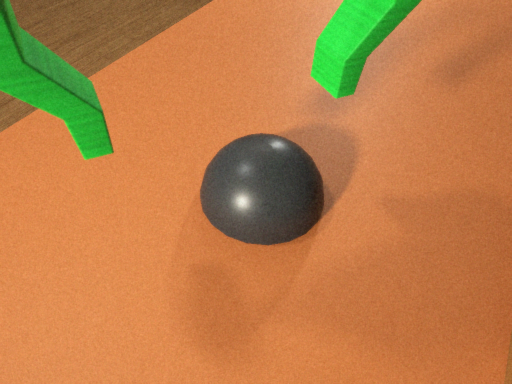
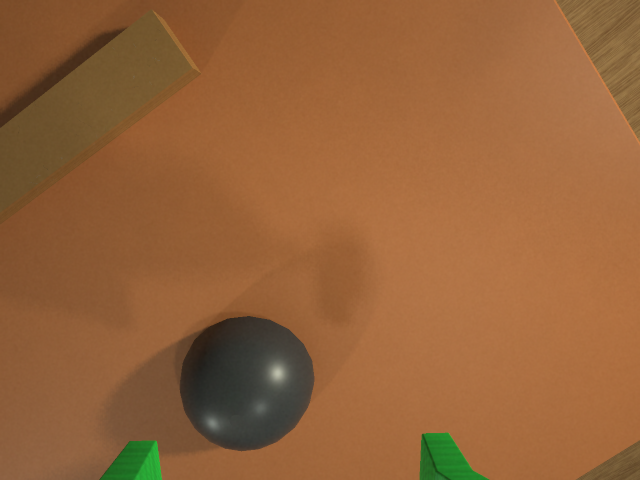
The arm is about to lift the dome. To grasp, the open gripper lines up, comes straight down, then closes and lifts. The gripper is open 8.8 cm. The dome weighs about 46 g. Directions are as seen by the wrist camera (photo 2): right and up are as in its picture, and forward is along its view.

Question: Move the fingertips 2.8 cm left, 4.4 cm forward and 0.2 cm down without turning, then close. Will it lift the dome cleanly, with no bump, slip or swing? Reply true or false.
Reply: false
